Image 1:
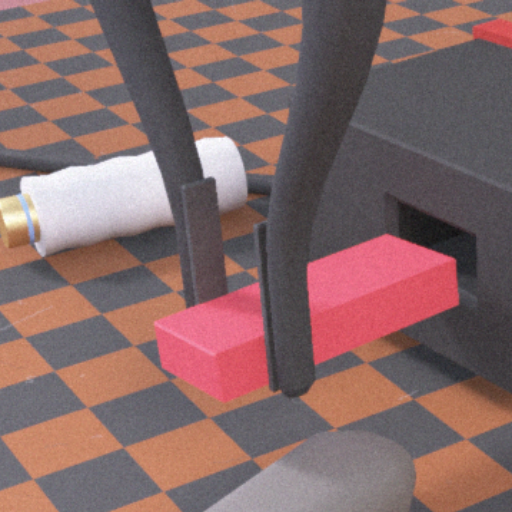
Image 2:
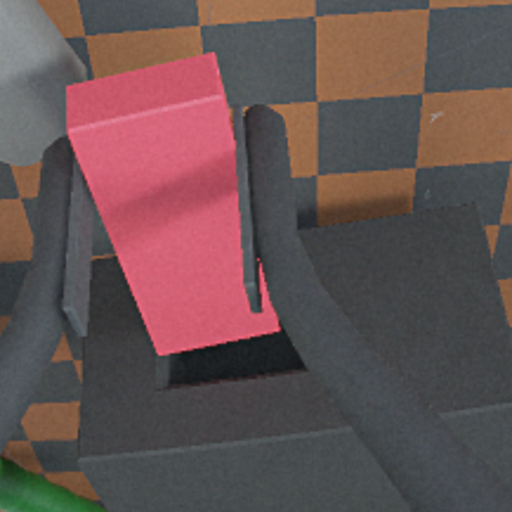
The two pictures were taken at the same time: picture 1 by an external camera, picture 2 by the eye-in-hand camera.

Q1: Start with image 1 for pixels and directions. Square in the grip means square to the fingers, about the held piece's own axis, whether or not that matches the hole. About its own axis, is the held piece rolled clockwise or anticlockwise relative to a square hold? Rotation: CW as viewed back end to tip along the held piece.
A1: Anticlockwise
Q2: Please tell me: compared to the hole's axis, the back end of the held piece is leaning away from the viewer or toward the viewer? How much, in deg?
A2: 0.0°
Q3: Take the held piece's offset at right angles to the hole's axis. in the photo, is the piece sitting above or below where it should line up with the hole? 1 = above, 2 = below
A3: 2
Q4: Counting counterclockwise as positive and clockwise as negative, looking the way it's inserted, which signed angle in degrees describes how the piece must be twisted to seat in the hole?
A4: -5.0°
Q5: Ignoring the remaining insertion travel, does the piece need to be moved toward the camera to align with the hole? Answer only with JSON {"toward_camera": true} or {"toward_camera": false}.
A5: {"toward_camera": false}
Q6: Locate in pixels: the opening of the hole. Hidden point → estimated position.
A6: (429, 250)
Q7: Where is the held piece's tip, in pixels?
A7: (423, 268)
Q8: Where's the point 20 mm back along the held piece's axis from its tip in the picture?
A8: (317, 310)
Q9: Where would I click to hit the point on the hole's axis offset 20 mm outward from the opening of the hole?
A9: (325, 291)
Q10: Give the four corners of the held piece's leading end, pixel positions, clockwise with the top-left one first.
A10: (388, 233), (456, 258), (460, 303), (393, 277)
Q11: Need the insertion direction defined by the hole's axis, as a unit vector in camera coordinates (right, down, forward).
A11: [0.78, -0.35, 0.52]
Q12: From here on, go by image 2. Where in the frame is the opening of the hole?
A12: (235, 340)
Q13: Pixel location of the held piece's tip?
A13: (216, 322)
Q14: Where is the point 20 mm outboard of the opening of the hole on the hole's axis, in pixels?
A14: (207, 248)
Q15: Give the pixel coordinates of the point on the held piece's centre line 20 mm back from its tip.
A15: (185, 227)
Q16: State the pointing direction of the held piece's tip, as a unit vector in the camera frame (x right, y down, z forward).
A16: [0.22, 0.66, 0.71]
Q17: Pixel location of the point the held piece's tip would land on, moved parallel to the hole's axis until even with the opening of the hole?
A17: (220, 334)
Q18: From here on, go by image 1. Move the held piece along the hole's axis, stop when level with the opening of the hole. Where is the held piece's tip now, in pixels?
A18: (438, 262)
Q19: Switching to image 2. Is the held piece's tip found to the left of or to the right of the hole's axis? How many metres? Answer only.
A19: 0.002 m left
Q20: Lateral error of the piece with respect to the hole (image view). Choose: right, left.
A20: Left
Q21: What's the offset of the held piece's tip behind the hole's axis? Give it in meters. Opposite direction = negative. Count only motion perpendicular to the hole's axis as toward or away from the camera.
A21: 0.002
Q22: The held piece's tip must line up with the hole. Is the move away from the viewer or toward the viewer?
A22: Toward
